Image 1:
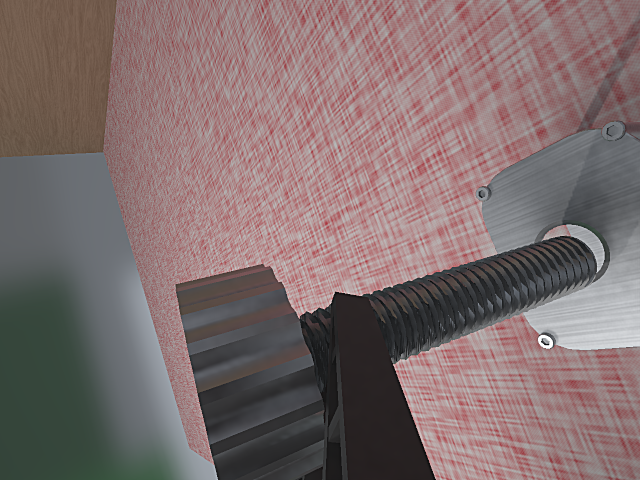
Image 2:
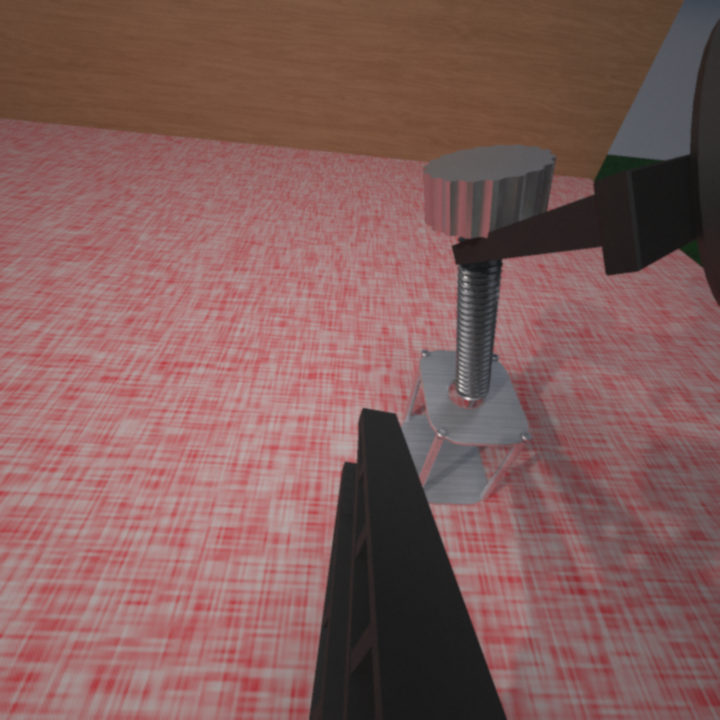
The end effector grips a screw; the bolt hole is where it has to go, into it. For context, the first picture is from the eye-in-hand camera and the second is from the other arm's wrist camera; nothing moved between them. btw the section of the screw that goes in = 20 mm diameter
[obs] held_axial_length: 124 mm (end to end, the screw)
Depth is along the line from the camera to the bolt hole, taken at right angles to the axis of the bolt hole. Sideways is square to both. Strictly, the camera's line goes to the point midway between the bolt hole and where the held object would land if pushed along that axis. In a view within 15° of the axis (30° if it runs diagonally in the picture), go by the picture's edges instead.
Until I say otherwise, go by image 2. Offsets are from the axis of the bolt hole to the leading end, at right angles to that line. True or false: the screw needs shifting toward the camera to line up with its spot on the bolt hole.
False

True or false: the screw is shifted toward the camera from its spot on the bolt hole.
True

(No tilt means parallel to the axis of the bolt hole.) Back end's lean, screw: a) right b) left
b

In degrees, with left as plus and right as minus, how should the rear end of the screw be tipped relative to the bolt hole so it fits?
-13.8°

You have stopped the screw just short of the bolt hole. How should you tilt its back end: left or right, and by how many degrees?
Right, 13.8°

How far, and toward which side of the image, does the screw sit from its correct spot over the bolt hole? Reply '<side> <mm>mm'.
right 2.4mm
